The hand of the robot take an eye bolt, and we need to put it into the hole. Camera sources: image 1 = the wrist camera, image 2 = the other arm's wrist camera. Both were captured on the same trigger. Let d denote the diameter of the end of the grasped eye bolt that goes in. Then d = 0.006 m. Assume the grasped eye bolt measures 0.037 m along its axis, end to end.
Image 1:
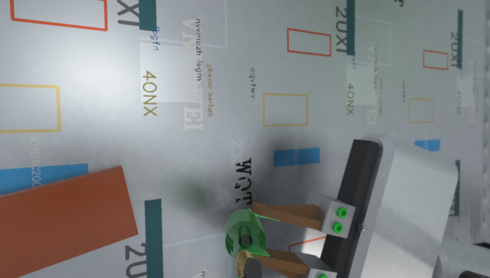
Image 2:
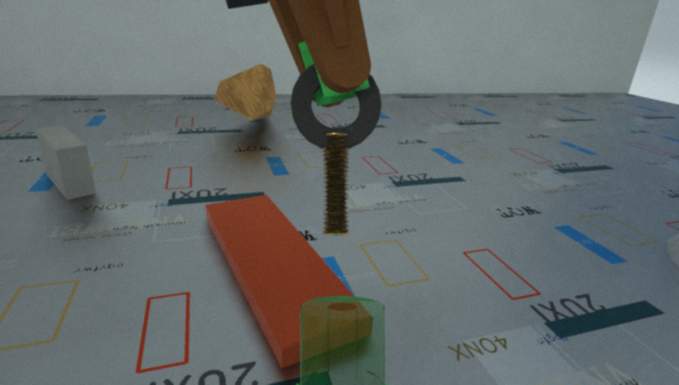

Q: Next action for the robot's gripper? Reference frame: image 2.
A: Shift the eye bolt 1.4 mm to the right and 0.6 mm toward the viewer. Then push it straight in.

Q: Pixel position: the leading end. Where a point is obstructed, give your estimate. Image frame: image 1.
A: [244, 257]

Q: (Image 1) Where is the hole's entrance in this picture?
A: [245, 241]

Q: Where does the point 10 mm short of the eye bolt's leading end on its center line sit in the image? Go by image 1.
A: [245, 268]

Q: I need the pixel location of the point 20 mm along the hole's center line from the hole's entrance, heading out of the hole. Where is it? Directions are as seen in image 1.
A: [247, 259]

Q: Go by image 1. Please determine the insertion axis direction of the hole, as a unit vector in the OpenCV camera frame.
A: [-0.05, 0.04, 1.00]

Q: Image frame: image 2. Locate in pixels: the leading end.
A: [335, 234]

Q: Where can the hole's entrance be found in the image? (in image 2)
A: [342, 306]

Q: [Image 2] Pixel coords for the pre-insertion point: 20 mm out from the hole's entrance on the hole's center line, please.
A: [342, 212]

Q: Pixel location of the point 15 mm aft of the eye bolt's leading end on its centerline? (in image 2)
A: [336, 164]

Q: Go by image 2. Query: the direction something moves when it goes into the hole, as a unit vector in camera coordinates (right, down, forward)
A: [0.00, 1.00, -0.02]

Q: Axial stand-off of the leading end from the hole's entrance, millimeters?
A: 15.2 mm

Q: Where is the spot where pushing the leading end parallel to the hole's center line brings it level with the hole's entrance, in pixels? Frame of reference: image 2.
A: [335, 305]

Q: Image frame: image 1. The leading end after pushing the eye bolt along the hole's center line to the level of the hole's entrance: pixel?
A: [243, 244]
